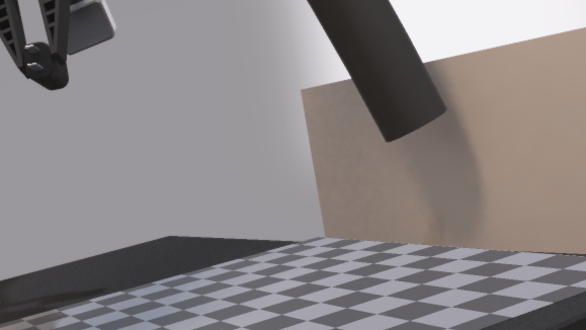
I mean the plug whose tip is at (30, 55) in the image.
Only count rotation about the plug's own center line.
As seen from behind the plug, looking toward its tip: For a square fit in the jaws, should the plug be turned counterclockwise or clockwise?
clockwise
